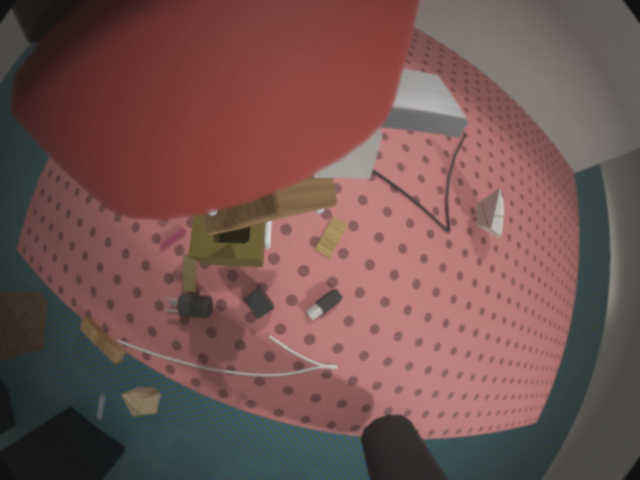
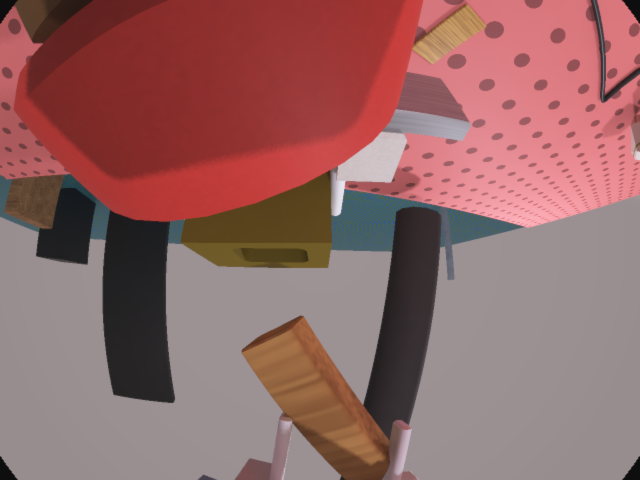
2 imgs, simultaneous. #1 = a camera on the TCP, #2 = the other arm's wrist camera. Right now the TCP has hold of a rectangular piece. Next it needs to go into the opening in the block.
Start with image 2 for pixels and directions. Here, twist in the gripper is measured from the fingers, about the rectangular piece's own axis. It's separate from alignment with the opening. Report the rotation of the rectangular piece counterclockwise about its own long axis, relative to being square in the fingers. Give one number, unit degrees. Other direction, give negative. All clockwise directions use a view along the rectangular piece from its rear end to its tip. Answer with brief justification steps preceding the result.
Across its tip, its midline runs from [250, 343] to [295, 320]
Square in the fingers, that would run from [247, 345] to [297, 318]
So it's rolled about 14° counterclockwise
So: +14
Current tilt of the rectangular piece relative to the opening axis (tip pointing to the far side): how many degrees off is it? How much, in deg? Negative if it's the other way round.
-4
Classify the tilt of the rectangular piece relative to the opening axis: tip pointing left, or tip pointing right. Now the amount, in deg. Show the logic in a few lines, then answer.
Tip at [271, 332]
50 mm back along its center line: [347, 437]
If it were straight, that would be at [274, 463]
The difference has a component of 75.0 px right
At about 2.79 px/mm, that's 75.0 / 2.79 = 26.9 mm
Its rear end leans asin(26.9 / 50) = 33° that way, so its tip points left
So: left, 33°
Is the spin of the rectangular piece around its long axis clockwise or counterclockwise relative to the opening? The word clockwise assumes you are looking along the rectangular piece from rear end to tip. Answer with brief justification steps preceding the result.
Across its tip, its midline runs from [250, 343] to [295, 320]
Matched to the opening, that would run from [246, 346] to [297, 318]
So it's rolled about 19° counterclockwise
So: counterclockwise
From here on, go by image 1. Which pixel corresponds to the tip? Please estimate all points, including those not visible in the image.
[223, 218]
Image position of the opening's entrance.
[231, 229]
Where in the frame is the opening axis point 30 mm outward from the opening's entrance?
[220, 211]
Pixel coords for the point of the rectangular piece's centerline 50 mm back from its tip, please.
[264, 200]
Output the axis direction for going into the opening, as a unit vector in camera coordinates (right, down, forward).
[-0.16, 0.27, 0.95]
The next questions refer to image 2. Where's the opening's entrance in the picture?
[271, 256]
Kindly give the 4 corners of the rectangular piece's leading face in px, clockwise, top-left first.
[240, 350], [258, 336], [302, 314], [287, 328]
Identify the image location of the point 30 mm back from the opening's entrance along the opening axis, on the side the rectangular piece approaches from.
[268, 346]
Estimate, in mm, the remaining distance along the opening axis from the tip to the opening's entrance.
25.5 mm
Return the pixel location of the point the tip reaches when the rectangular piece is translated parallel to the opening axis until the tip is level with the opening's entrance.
[274, 257]
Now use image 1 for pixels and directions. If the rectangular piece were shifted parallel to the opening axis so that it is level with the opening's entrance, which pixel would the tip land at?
[232, 232]
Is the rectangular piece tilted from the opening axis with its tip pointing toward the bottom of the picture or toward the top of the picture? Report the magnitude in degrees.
up, 10°
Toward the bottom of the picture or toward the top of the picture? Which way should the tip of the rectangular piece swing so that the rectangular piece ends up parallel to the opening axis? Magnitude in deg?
down, 10°
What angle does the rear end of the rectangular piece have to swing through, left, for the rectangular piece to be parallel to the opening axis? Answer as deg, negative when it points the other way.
+31
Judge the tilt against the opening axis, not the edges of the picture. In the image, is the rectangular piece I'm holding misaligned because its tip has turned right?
No
